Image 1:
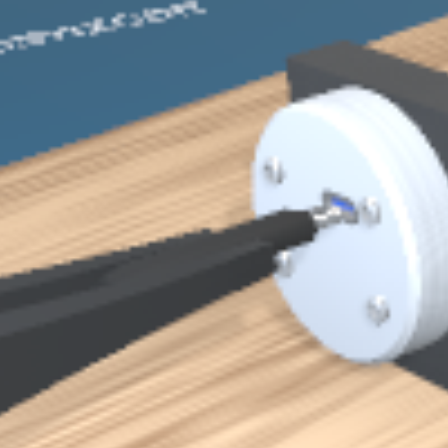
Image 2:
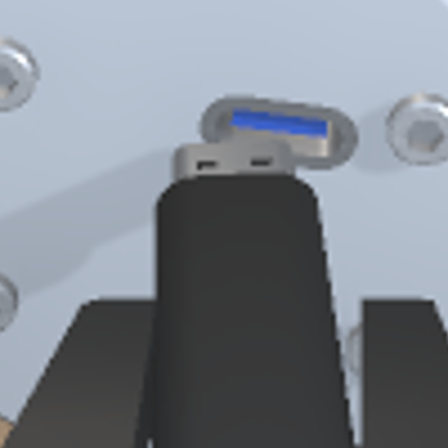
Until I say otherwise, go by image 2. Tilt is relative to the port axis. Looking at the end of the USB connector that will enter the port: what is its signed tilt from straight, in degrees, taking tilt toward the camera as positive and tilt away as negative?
-2°

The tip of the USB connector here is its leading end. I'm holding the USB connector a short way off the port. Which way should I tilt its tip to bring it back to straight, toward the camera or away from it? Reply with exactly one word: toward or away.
toward

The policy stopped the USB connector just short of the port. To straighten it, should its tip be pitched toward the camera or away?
Its tip should be pitched toward the camera.

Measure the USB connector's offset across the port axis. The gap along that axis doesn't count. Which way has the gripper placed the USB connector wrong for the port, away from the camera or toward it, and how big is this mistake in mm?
Away from the camera, 1.8 mm.

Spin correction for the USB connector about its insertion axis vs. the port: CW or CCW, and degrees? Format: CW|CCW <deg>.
CW 9

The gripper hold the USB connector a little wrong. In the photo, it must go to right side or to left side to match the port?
Right side

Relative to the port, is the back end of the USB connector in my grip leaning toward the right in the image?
Yes
